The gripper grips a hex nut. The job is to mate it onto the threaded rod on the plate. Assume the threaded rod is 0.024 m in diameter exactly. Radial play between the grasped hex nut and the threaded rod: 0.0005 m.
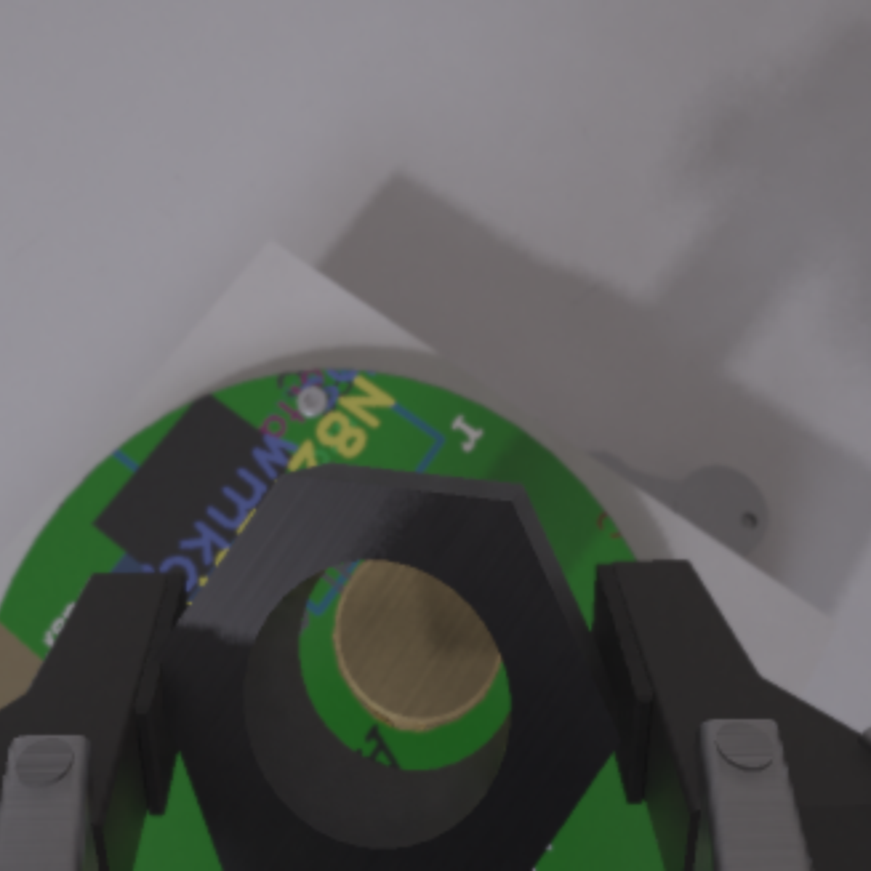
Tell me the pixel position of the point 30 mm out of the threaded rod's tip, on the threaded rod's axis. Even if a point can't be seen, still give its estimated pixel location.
[425, 602]
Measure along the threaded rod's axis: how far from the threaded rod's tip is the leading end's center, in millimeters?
Can't tell exactly when looking along the axis: about 21 to 37 mm. A look from the side would settle it.
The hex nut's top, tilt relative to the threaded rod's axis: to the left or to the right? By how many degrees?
10° left
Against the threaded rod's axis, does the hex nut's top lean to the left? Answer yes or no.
Yes
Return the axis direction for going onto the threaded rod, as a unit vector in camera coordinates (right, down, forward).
[0.01, 0.44, 0.90]
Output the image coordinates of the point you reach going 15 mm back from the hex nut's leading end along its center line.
[384, 685]
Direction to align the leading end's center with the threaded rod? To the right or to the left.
Right
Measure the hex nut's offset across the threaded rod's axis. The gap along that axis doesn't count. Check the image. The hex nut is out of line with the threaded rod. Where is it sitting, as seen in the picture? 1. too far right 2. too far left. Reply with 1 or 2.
2
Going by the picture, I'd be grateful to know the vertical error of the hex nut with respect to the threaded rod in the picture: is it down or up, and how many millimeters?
Down, 4.5 mm
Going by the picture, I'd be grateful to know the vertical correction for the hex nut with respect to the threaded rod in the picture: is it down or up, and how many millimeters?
Up, 4.5 mm
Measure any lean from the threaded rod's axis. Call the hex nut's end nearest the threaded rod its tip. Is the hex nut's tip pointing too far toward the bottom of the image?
No
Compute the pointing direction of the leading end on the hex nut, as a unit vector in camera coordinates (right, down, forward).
[0.18, 0.16, 0.97]
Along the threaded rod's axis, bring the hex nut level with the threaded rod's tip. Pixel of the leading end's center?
[406, 665]
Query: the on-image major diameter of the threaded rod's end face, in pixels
172
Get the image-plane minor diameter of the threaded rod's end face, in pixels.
160
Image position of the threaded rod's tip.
[419, 629]
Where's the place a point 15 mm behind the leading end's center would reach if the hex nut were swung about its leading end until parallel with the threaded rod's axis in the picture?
[410, 637]
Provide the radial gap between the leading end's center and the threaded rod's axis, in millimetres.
4.8
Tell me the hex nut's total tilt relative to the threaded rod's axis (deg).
20
